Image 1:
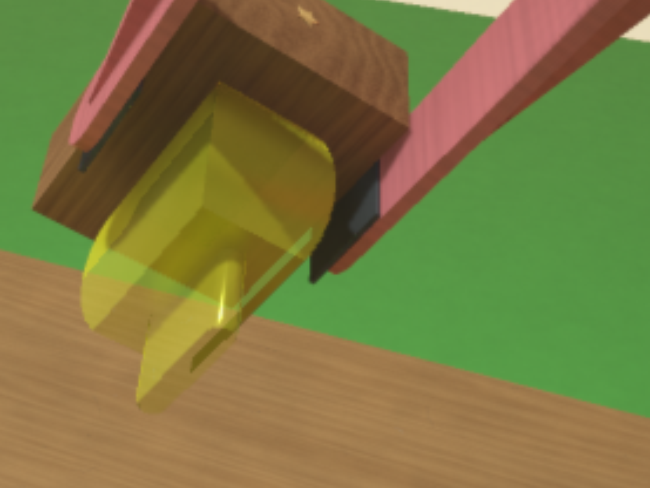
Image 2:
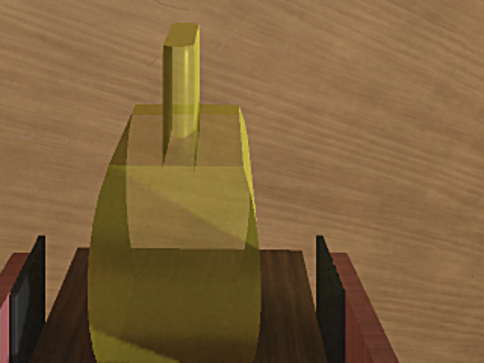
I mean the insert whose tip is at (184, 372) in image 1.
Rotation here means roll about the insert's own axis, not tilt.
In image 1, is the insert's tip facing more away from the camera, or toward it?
Toward
